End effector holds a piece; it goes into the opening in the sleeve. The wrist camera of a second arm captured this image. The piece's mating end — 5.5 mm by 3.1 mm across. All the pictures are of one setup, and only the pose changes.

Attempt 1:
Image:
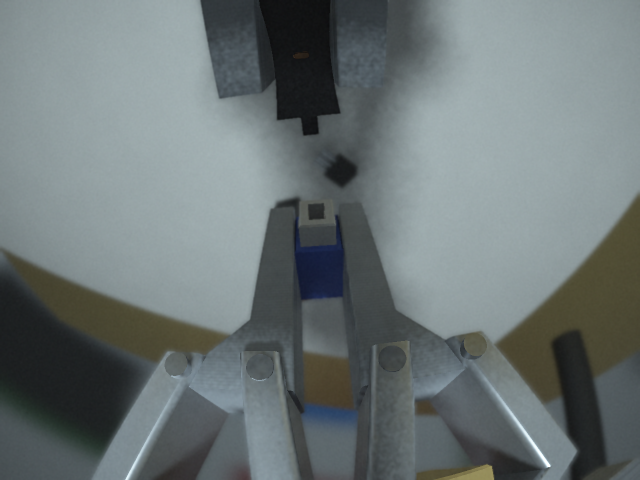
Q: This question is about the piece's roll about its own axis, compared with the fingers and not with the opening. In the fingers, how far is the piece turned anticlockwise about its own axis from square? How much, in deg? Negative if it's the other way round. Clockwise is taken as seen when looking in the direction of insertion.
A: 0
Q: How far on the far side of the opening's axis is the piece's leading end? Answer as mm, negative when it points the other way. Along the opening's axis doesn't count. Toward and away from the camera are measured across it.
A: 0.1
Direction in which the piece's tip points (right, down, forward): [0.09, 0.72, 0.69]

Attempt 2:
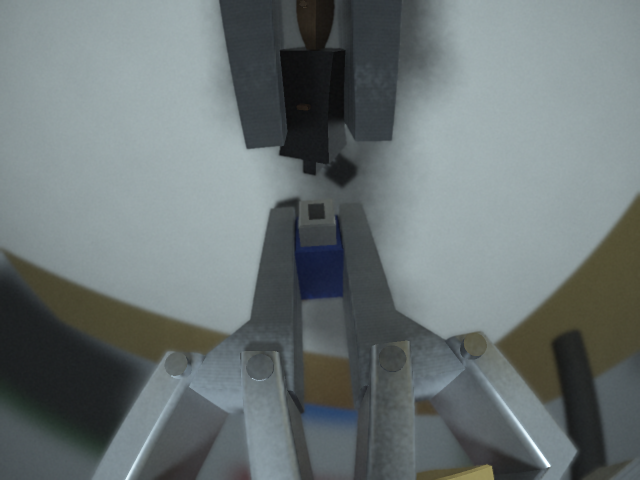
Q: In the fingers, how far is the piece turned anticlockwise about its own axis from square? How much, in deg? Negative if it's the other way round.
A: -24
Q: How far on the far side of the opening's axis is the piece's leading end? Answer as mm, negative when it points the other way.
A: 3.3
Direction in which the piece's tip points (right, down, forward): [-0.02, 0.76, 0.65]

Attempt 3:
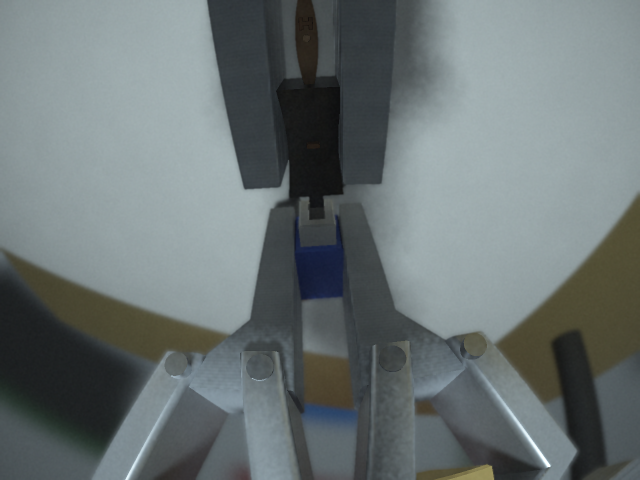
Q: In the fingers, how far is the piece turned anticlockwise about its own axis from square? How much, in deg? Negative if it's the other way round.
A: 3
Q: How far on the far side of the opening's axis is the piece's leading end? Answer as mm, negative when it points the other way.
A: -0.2
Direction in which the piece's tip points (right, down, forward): [0.04, 0.75, 0.66]

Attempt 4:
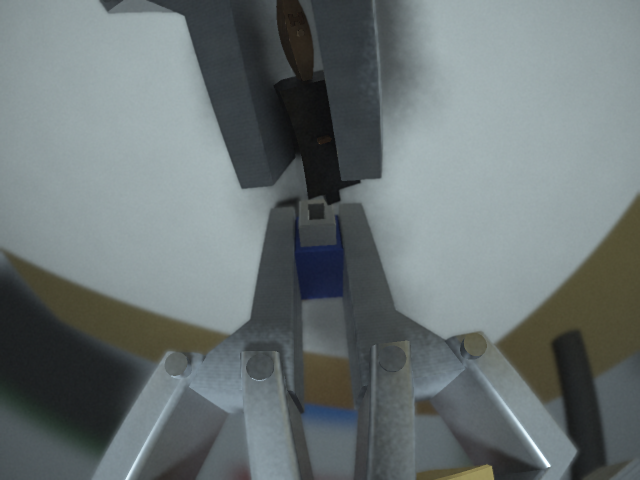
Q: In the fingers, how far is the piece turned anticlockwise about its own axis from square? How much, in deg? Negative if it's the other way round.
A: 26
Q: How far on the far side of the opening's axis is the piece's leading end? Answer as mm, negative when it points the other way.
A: -0.8
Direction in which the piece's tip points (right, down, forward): [0.20, 0.74, 0.65]

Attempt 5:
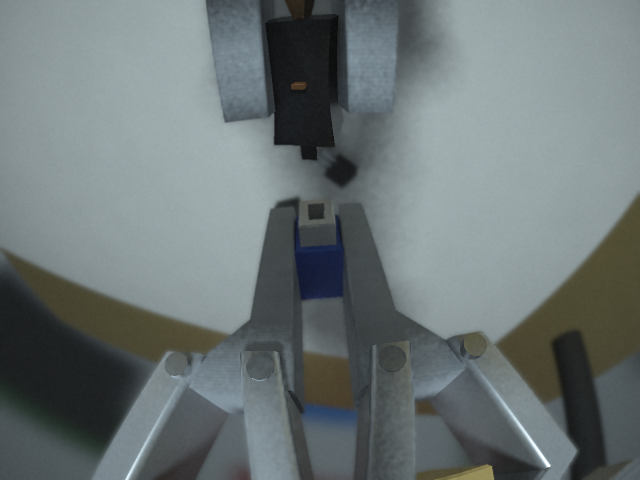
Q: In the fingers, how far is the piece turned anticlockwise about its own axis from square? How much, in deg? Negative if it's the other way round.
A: -14
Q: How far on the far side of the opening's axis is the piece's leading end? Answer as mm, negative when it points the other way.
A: -1.5
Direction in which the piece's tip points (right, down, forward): [0.05, 0.68, 0.73]

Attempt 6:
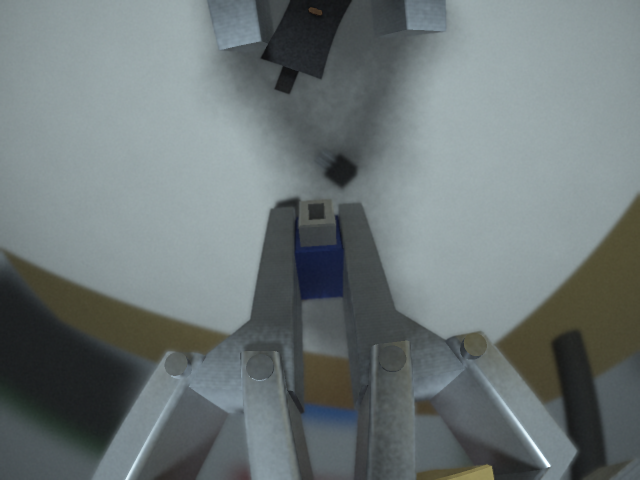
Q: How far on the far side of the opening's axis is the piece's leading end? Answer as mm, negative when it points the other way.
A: 1.7
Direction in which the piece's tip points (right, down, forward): [-0.38, 0.75, 0.54]

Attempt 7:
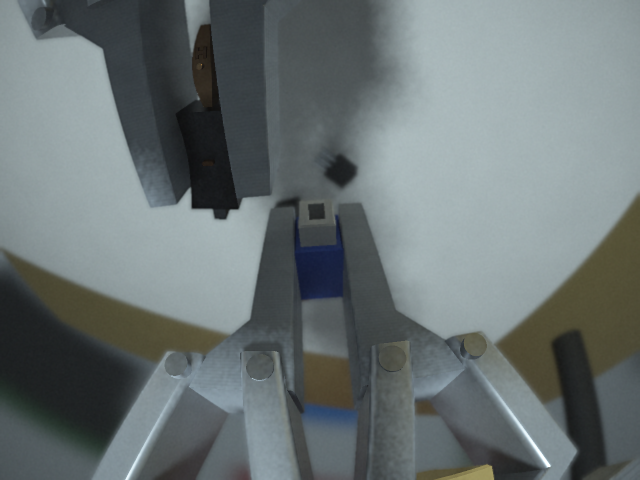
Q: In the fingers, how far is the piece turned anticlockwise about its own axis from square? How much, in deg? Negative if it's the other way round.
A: 0
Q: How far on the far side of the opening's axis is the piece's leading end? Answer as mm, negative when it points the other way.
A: 5.7
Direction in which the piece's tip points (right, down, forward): [-0.06, 0.78, 0.62]

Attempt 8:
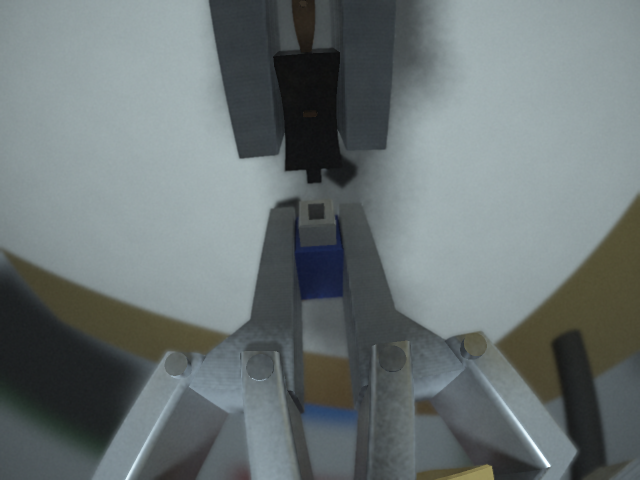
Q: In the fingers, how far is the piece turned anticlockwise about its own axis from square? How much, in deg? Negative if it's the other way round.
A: 0
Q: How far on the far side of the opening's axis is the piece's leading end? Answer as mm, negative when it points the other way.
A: 0.0
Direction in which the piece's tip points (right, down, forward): [0.04, 0.75, 0.66]
